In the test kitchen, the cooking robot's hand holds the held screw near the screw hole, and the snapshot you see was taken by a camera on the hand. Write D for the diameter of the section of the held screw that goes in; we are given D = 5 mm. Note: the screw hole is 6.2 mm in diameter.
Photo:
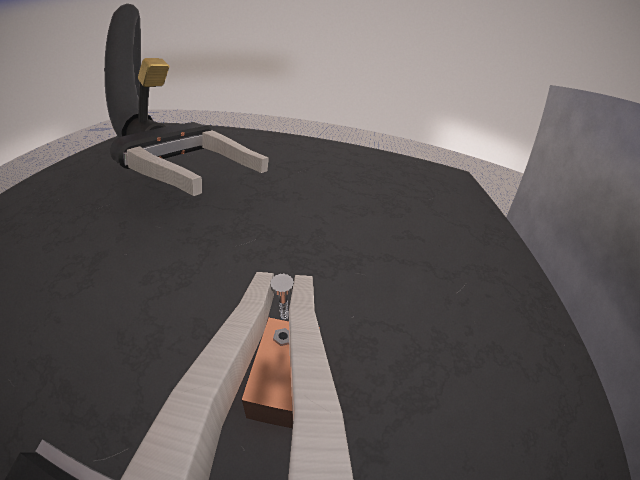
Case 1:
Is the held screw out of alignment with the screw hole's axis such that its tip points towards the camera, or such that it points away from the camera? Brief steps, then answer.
Tip at [284, 316]
30 mm back along its center line: [282, 285]
If it were straight, that would be at [286, 278]
The difference has a component of 6.1 px towards the camera
At about 1.3 px/mm, that's 6.1 / 1.3 = 4.7 mm
Its top leans asin(4.7 / 30) = 9° that way, so its tip points away from the camera
Answer: Away
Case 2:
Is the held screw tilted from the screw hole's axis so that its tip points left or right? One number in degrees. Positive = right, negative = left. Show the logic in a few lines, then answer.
Tip at [284, 316]
30 mm back along its center line: [282, 285]
If it were straight, that would be at [286, 278]
The difference has a component of 4.0 px left
At about 1.94 px/mm, that's 4.0 / 1.94 = 2.1 mm
Its top leans asin(2.1 / 30) = 4° that way, so its tip points right
Answer: 4
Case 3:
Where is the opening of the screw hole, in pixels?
[283, 335]
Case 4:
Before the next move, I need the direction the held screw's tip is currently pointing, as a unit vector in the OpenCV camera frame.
[-0.07, 0.74, 0.67]
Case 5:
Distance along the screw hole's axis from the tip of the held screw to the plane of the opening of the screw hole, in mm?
17.8 mm
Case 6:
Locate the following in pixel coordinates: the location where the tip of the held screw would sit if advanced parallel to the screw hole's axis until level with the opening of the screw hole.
[283, 334]
